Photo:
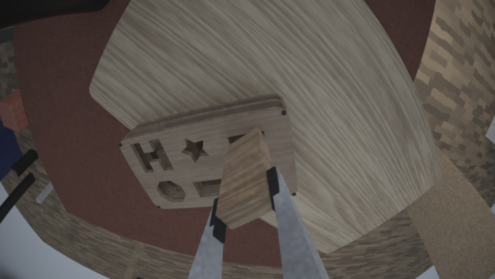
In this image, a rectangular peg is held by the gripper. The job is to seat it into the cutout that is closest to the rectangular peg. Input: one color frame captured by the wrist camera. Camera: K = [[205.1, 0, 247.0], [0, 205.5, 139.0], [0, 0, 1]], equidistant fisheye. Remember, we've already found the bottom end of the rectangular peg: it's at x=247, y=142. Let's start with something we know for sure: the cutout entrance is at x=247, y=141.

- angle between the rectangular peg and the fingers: 0°
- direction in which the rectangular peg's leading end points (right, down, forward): [-0.01, -0.40, 0.91]
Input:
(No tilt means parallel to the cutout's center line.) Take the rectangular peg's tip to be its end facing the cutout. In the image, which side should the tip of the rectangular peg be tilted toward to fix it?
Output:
Right
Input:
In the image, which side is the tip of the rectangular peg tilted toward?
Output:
Left
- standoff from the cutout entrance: 2.9 mm
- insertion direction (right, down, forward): [0.04, -0.52, 0.86]
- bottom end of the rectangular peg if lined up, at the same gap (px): x=247, y=142
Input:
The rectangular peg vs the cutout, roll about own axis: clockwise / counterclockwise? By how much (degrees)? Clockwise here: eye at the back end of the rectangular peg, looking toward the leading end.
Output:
22° counterclockwise
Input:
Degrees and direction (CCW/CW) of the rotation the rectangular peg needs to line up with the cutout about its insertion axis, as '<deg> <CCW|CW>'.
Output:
22 CW
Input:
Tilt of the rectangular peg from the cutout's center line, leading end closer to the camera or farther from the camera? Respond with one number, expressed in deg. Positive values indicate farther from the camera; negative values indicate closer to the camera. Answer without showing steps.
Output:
8
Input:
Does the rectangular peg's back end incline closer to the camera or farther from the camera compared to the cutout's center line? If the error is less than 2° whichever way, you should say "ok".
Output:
closer
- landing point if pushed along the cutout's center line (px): x=247, y=141
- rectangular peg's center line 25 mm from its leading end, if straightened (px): x=245, y=155
